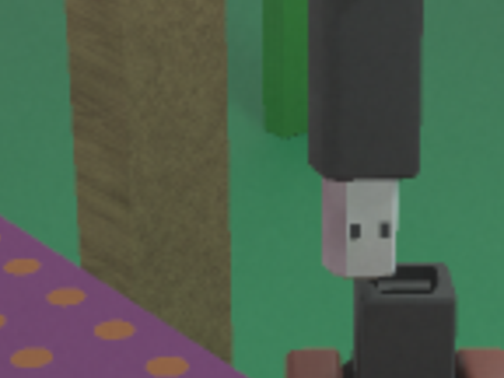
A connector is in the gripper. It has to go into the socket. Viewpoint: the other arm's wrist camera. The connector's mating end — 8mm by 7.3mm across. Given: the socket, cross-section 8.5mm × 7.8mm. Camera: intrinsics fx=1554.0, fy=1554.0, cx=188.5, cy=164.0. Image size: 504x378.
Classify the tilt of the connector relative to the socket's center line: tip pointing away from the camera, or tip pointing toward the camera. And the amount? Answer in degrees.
toward, 10 deg
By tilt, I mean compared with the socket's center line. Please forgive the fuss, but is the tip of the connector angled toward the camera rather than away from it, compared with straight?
Yes
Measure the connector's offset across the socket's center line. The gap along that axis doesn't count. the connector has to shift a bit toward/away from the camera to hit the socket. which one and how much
away, 4.5 mm
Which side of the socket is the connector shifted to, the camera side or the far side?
The camera side, 4.5 mm.
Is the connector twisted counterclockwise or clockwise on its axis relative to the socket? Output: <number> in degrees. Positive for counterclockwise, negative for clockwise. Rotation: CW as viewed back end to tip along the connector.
11
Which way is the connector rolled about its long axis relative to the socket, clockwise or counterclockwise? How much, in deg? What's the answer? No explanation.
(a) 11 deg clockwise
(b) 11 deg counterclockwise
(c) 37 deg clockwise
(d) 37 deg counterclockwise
b
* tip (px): (361, 270)
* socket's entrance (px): (404, 279)
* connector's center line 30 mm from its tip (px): (364, 19)
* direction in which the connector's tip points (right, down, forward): [0.01, 0.98, 0.18]
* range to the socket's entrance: 19.2 cm
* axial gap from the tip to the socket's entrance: 3.1 mm
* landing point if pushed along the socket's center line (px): (361, 294)
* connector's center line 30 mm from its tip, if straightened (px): (365, 27)
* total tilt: 10 deg
